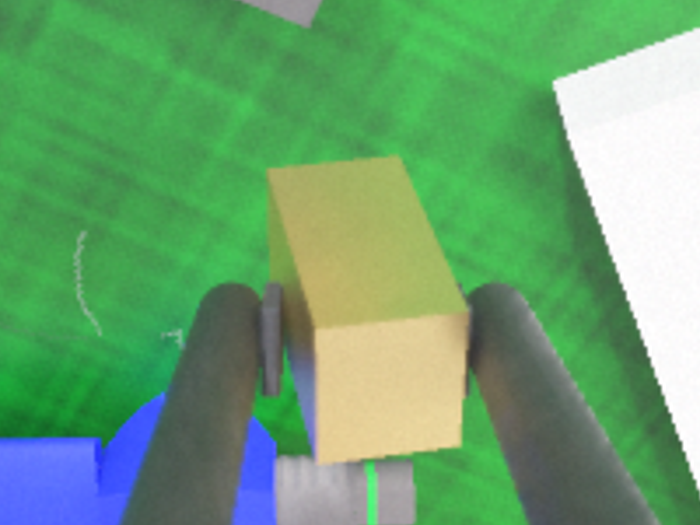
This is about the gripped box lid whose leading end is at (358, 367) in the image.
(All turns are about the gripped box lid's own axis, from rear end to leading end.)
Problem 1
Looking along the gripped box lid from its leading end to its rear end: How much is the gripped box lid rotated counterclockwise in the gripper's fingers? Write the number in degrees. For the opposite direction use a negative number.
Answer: -11.0
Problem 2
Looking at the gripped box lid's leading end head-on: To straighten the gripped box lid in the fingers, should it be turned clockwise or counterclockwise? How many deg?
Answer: counterclockwise, 11.0 degrees
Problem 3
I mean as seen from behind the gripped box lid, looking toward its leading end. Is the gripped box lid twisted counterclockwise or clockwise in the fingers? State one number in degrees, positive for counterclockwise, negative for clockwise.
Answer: 11.0
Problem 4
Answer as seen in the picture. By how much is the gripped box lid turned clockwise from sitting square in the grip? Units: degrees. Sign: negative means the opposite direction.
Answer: -11.0
